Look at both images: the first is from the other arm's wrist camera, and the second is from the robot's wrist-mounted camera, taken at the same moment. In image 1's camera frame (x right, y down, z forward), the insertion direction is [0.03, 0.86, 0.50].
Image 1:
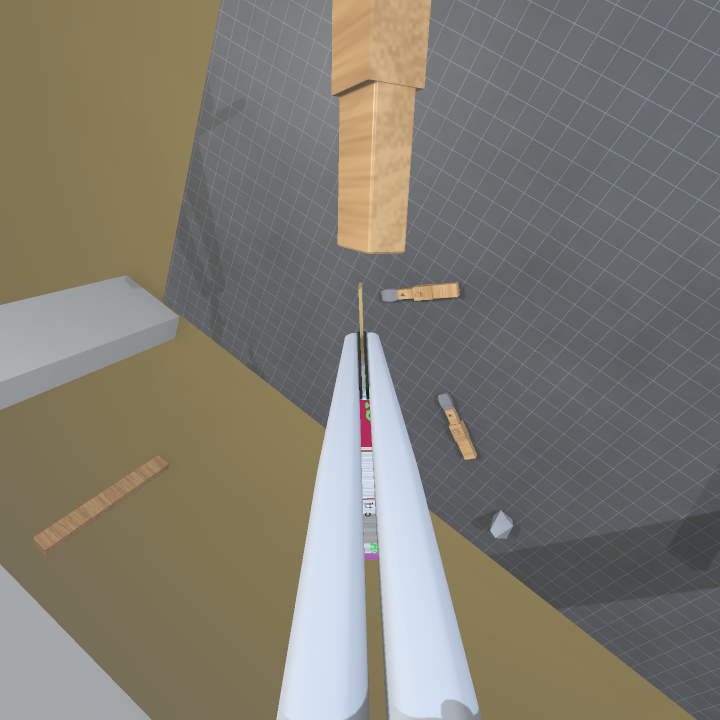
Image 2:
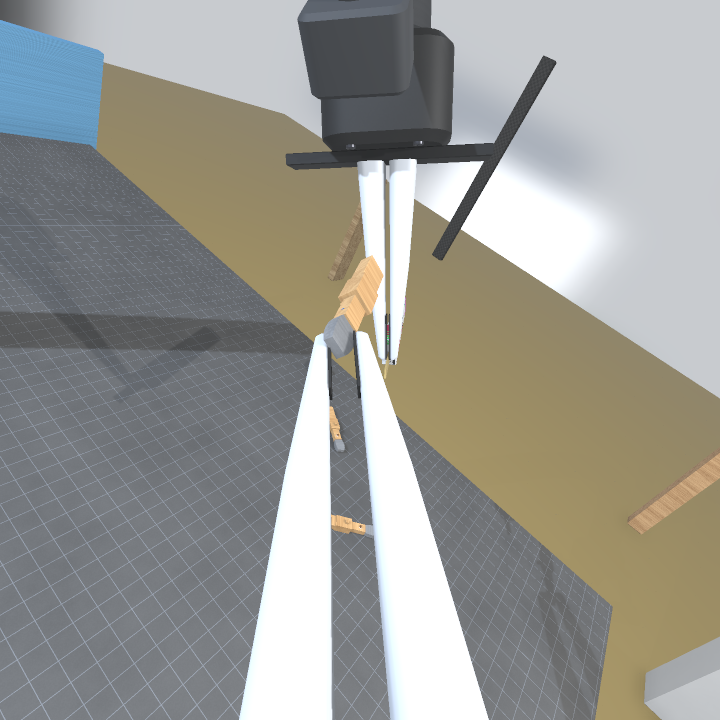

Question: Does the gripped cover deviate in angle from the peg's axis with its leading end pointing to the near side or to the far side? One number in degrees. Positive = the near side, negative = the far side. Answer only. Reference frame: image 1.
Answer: 10

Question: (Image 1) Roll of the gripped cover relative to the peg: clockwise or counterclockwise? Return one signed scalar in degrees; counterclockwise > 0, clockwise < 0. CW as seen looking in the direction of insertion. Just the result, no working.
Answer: 28

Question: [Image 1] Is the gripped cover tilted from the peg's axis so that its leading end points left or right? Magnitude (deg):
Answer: 4° left

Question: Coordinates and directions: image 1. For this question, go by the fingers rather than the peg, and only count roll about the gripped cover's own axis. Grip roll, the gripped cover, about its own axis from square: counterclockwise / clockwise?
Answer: counterclockwise

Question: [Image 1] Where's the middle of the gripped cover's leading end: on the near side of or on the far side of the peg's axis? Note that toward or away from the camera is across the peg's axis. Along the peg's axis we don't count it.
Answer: near side

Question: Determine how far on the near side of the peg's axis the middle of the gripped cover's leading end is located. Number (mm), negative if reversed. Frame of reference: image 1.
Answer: 67.9
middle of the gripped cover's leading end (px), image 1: (369, 249)
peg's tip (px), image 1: (360, 285)
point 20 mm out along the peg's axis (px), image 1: (358, 222)
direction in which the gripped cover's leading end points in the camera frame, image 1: [-0.03, 0.94, 0.35]
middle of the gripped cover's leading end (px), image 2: (372, 268)
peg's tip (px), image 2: (385, 373)
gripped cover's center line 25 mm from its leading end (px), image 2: (361, 292)
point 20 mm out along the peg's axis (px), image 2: (381, 390)
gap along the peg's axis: 30.8 mm
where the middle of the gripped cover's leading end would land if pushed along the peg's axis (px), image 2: (379, 254)
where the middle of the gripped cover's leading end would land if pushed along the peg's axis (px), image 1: (373, 411)

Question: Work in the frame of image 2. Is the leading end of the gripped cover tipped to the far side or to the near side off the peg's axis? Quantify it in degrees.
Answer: 10° to the near side
